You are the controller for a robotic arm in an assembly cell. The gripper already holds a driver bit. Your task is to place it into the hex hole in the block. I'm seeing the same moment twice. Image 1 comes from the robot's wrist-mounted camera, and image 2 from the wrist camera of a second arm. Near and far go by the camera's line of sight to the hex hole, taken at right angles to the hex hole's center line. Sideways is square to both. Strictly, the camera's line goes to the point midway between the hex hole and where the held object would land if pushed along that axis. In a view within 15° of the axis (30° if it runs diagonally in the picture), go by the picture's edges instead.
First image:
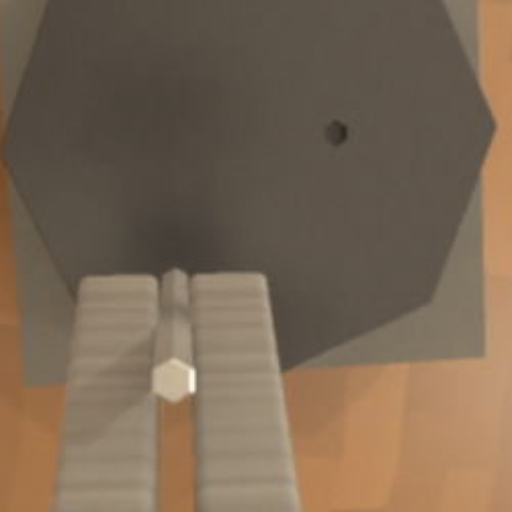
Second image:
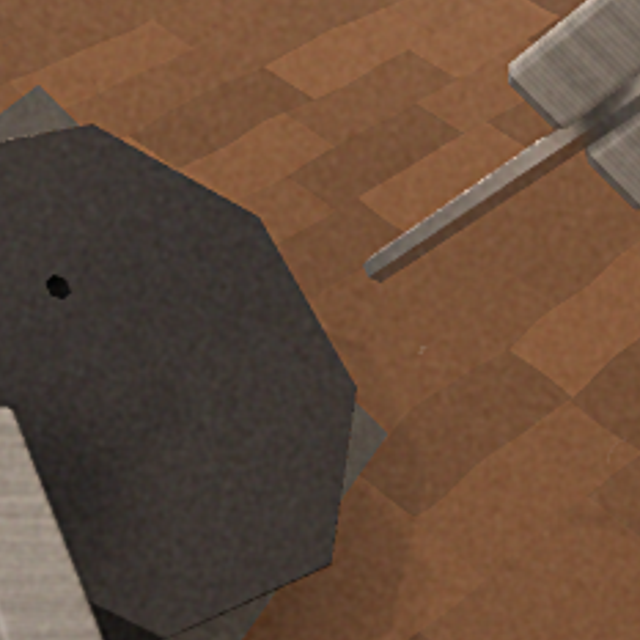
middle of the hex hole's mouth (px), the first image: (335, 133)
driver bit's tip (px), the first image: (175, 281)
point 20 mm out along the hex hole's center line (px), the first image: (352, 132)
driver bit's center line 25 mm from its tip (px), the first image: (174, 304)
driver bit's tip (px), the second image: (373, 271)
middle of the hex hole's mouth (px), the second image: (58, 287)
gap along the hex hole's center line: 29.4 mm
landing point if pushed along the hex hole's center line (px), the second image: (257, 349)
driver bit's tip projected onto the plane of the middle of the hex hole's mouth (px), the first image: (175, 261)

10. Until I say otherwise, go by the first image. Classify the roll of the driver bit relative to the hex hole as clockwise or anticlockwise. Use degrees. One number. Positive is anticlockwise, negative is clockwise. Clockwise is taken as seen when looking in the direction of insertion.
-2

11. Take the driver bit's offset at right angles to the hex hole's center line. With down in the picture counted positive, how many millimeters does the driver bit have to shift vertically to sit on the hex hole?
-25.6 mm

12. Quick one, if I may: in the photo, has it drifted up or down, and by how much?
Down, 25.6 mm

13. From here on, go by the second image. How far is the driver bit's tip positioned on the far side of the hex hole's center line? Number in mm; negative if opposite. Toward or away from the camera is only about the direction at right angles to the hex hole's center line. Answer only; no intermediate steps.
27.0

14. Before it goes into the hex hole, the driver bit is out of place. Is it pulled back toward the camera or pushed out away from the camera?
Pushed out
